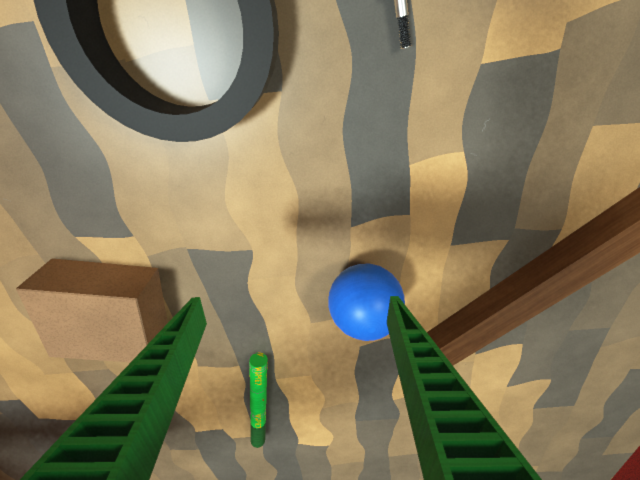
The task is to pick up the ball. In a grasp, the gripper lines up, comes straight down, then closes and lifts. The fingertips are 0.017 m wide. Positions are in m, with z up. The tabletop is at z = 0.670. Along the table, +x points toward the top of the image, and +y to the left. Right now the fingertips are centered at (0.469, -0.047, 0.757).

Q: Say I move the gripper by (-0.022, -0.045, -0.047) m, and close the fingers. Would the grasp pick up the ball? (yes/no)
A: no

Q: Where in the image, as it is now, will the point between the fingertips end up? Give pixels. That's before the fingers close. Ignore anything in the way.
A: (372, 281)

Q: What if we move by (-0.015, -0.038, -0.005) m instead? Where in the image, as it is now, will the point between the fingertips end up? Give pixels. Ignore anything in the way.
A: (373, 323)

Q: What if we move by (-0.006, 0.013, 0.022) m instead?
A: (262, 359)
